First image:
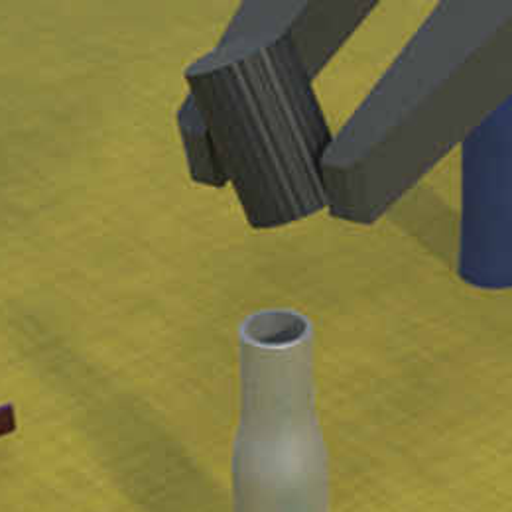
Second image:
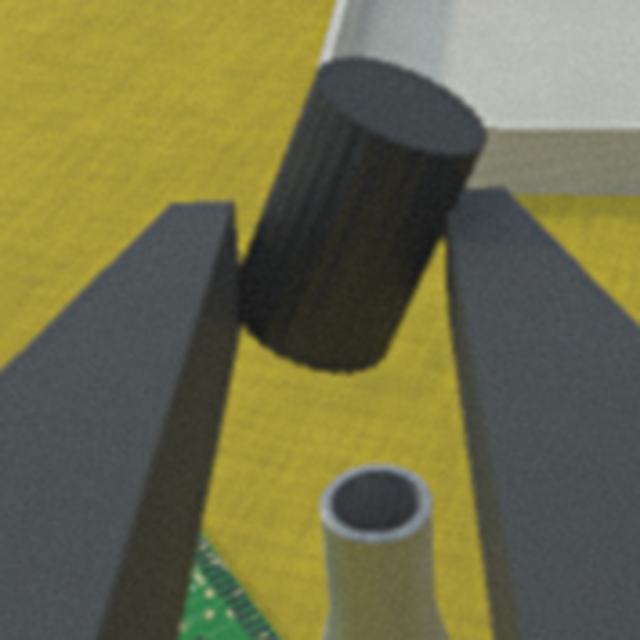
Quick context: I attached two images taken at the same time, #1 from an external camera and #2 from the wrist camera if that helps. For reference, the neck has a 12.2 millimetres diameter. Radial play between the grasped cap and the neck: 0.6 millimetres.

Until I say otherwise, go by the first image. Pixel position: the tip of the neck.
(275,327)
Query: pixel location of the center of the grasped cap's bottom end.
(299,202)
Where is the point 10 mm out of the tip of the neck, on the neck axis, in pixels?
(273,274)
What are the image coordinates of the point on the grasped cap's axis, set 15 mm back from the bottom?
(262,114)
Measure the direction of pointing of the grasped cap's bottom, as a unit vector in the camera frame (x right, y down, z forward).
[0.40, 0.83, 0.38]
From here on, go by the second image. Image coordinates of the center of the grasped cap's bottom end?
(310,319)
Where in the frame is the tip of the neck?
(376,500)
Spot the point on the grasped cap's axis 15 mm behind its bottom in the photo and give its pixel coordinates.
(363,196)
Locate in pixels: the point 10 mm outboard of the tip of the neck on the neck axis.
(371,430)
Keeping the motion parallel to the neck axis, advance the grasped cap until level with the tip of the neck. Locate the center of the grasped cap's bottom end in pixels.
(326,500)
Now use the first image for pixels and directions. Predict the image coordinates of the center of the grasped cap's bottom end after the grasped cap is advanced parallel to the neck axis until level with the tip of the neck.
(302,336)
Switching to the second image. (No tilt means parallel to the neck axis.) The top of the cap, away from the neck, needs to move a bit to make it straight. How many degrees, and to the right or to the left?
24° to the left
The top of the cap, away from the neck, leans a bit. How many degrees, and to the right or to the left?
24° to the right
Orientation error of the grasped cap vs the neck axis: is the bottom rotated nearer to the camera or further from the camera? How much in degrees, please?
1° nearer
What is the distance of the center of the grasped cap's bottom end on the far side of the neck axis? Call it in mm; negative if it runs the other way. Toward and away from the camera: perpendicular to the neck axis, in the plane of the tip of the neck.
0.7
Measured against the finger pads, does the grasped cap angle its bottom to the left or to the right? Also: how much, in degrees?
24° left
